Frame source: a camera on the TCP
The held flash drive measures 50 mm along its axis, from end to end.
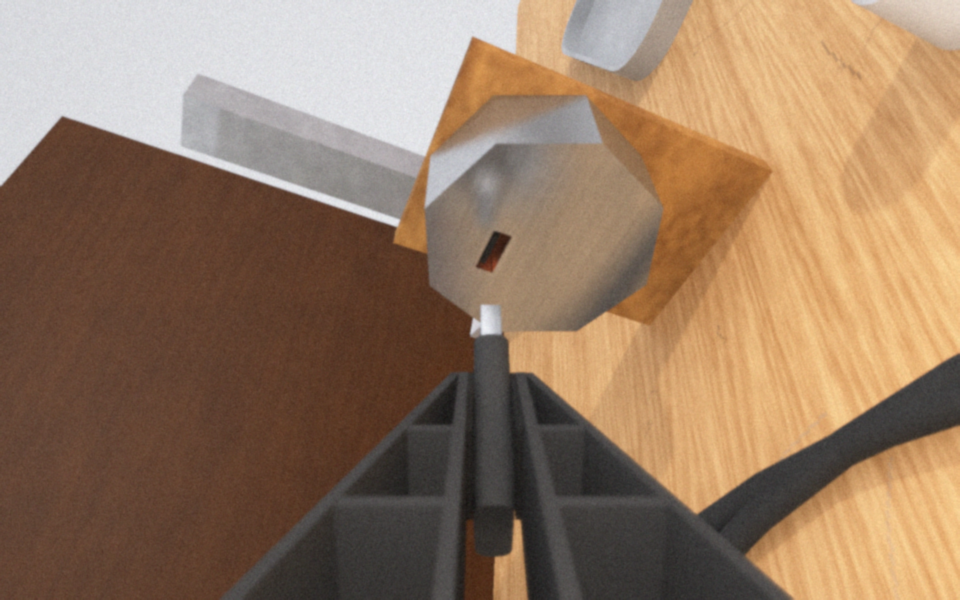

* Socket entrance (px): (493, 252)
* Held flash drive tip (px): (490, 324)
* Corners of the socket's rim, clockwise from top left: (494, 230), (512, 236), (492, 272), (475, 267)
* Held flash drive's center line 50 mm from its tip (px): (494, 530)
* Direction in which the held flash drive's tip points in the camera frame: [0.00, -0.64, 0.76]
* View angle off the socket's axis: 36°
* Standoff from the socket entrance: 24 mm
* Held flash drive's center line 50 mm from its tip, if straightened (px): (496, 530)
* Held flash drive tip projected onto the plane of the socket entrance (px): (488, 260)

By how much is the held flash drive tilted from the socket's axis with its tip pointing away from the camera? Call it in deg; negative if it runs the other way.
0

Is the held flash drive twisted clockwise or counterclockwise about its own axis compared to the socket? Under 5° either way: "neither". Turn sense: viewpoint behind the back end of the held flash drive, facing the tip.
Counterclockwise

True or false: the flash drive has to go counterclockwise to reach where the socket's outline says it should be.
False.

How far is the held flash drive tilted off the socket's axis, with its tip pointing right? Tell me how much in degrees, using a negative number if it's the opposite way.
0

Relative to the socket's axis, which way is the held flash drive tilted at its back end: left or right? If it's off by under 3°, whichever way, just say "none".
none

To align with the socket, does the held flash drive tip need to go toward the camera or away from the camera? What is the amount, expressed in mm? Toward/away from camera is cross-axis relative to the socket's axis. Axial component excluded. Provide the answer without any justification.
Toward, 3 mm

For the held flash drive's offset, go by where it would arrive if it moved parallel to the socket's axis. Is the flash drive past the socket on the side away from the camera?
Yes

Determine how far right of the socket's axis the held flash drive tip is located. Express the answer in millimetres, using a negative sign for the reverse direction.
-1

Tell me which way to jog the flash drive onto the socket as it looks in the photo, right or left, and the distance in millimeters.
Right, 1 millimeter
